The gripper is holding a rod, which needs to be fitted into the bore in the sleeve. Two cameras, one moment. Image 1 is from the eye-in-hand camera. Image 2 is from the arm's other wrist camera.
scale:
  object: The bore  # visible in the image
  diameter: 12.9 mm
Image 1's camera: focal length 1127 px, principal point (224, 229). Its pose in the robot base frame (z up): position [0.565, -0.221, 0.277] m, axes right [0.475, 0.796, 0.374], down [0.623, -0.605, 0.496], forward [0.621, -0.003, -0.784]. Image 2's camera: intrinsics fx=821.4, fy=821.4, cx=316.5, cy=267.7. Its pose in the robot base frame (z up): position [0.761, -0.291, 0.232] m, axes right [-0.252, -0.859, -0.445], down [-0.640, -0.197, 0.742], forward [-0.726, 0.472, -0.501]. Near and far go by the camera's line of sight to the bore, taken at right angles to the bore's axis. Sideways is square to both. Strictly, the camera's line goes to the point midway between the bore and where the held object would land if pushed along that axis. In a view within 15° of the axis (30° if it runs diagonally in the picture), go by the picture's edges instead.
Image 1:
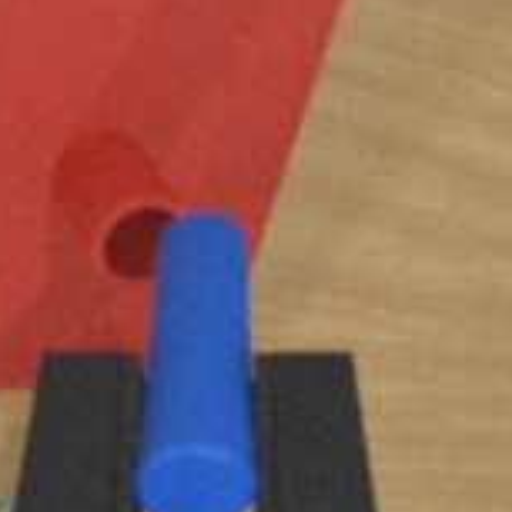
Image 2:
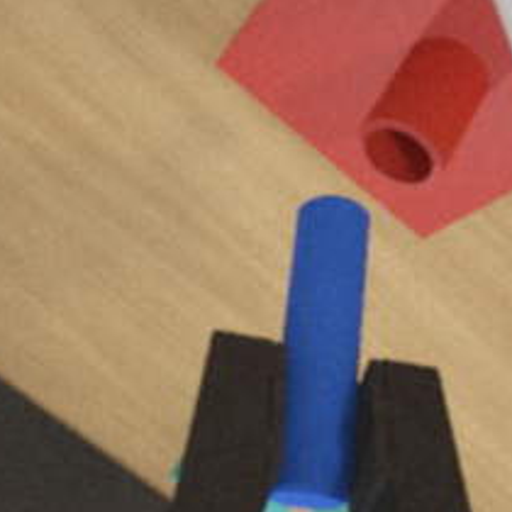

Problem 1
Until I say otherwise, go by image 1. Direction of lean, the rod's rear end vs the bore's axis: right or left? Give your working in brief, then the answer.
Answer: Tip at (202, 246)
30 mm back along its center line: (198, 380)
If it were straight, that would be at (292, 372)
The difference has a component of 82.0 px left
At about 8.42 px/mm, that's 82.0 / 8.42 = 9.7 mm
Its rear end leans asin(9.7 / 30) = 19° that way, so its tip points right
So: left

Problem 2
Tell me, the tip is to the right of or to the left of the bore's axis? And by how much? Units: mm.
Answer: 6.9 mm right

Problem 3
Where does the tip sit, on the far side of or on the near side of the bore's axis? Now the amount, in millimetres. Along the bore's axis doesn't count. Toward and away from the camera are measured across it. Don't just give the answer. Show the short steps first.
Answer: Image 1: tip at (202, 246), bore at (144, 243)
Image 2: tip at (334, 211), bore at (397, 156)
Let g be the gap along the axis, d the offset away from image 1's camera, and s the offset to the right in image 1
s ≈ 6.9 mm
In image 1 it looks 4.7 mm out along the axis: 0.6 g + 0.8 d - 0.03 s = 4.7
In image 2 it looks 13.5 mm out along the axis: 0.77 g - 0.56 d + 0.29 s = 13.5
Solving: g = 12.5 mm, d = -3.3 mm
So: 3.3 mm to the near side

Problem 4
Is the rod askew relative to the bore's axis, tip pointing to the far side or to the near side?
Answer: far side
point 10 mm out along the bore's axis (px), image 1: (166, 278)
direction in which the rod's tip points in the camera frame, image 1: [0.00, -0.52, 0.86]
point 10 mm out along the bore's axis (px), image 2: (374, 197)
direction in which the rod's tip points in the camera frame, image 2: [0.09, -0.88, 0.46]
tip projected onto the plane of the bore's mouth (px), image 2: (364, 162)
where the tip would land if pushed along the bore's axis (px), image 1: (172, 204)
